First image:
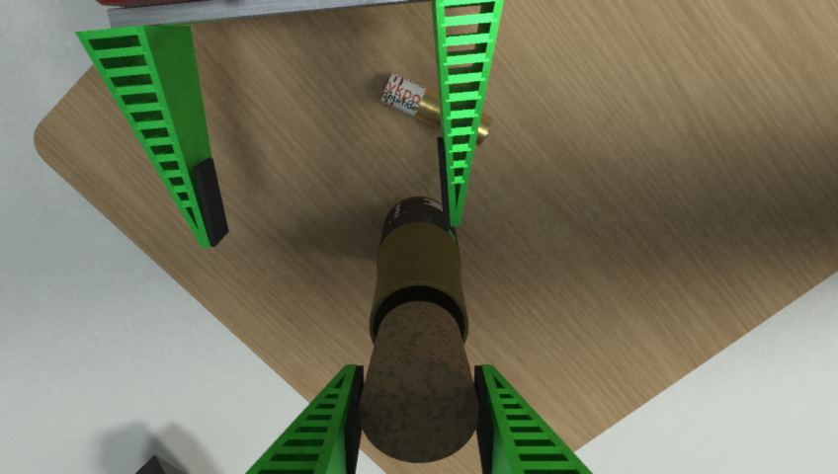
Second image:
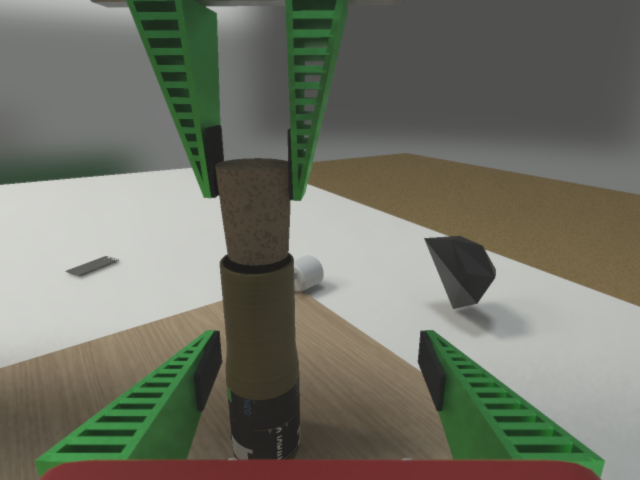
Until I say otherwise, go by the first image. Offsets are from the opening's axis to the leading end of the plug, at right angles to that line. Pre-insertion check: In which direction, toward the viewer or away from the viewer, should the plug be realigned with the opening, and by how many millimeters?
Toward the viewer, 3 mm
